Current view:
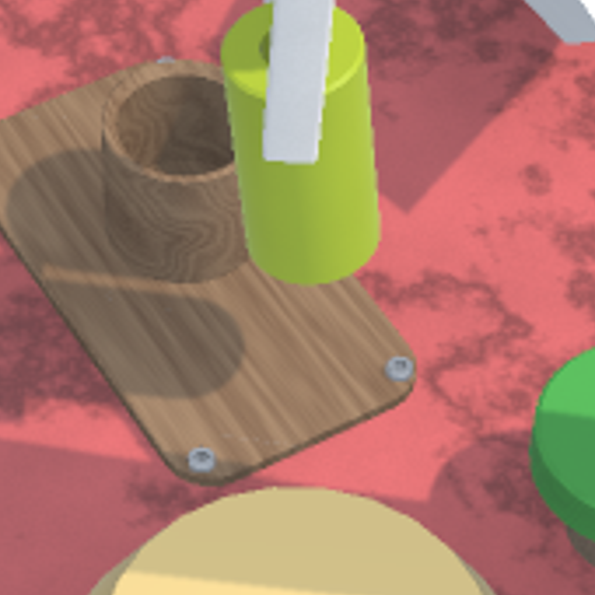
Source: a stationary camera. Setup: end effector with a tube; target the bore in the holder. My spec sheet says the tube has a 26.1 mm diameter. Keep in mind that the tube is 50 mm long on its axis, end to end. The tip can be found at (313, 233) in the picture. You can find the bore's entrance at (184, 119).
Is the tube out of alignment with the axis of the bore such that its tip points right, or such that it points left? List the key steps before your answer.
Tip at (313, 233)
10 mm back along its center line: (309, 198)
If it were straight, that would be at (314, 199)
The difference has a component of 5.7 px left
At about 5.23 px/mm, that's 5.7 / 5.23 = 1.1 mm
Its rear end leans asin(1.1 / 10) = 6° that way, so its tip points right
So: right
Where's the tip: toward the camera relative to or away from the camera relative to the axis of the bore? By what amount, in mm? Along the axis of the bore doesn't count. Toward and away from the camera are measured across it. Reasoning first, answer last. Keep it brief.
Tip at (313, 233), bore at (184, 119)
Gap along the axis ≈ 7.6 mm
Pushed straight in, it lands at (311, 259)
Its miss has a component of 136.8 px toward the camera
Scale that way ≈ 3.79 px/mm
Offset = 136.8 / 3.79 = 36.1 mm
So: toward, 36.1 mm
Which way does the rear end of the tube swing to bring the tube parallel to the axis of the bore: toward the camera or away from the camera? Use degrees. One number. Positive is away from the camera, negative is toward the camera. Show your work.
Tip at (313, 233)
10 mm back along its center line: (309, 198)
If it were straight, that would be at (314, 199)
The difference has a component of 0.8 px away from the camera
At about 3.96 px/mm, that's 0.8 / 3.96 = 0.2 mm
Its rear end leans asin(0.2 / 10) = 1° that way, so its tip points toward the camera
So: -1
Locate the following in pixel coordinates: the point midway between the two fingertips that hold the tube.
(290, 80)
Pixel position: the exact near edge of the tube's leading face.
(312, 284)
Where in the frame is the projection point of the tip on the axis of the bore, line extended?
(184, 92)
